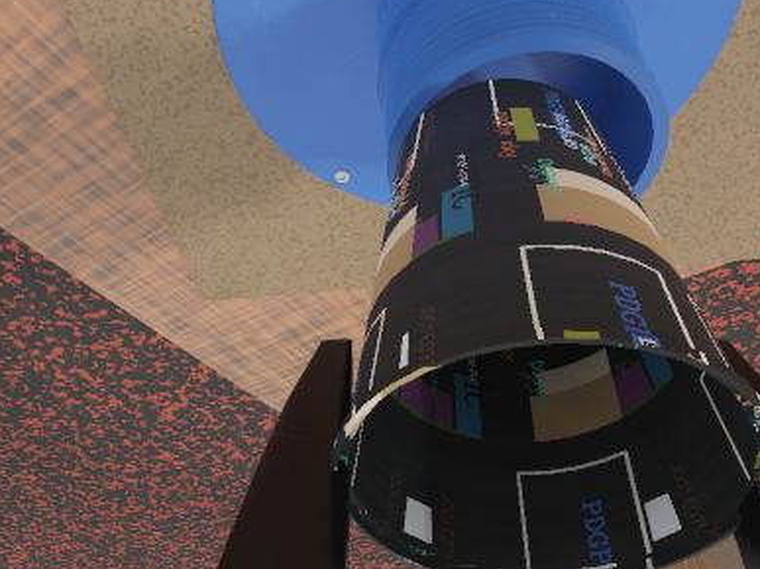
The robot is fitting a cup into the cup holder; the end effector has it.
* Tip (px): x=499, y=174
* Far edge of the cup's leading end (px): x=516, y=251
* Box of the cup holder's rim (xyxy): [401, 51, 653, 246]
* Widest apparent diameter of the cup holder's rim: 257 px
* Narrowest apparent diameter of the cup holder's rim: 188 px
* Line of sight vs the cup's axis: 33.4°
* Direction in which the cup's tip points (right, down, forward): [0.06, -0.64, 0.77]
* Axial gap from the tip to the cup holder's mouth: 4.8 mm
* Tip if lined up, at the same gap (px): x=527, y=173
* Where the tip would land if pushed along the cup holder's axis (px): x=496, y=162
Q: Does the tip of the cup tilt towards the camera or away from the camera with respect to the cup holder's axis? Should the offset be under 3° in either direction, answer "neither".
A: Away
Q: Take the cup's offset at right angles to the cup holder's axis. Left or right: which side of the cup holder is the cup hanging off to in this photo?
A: left
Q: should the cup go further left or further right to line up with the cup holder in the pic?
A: further right
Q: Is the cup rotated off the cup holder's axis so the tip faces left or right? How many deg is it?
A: Right, 1.2°
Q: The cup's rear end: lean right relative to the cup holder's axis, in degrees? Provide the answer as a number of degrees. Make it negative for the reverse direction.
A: -1.2
